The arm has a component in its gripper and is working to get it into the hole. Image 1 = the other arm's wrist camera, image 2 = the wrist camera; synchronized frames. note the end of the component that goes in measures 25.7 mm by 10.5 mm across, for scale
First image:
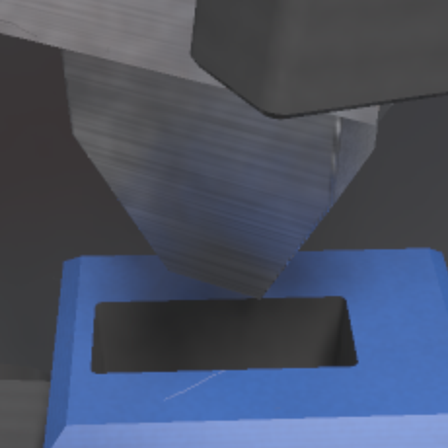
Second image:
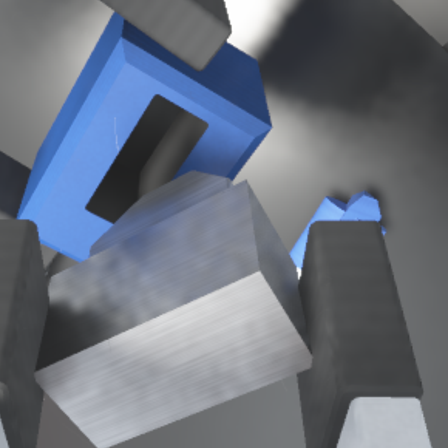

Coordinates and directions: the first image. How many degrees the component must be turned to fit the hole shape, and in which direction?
28° counterclockwise
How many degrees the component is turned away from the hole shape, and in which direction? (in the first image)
28° clockwise
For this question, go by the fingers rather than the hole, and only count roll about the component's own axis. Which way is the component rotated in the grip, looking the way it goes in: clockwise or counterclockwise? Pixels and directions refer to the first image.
counterclockwise
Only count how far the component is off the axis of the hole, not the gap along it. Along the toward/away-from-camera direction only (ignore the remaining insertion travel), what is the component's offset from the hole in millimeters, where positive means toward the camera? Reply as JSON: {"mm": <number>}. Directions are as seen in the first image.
{"mm": -6}
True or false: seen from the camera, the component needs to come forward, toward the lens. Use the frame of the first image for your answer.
True
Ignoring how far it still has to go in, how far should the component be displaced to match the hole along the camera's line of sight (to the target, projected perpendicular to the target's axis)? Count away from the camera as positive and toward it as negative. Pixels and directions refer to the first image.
-6 mm
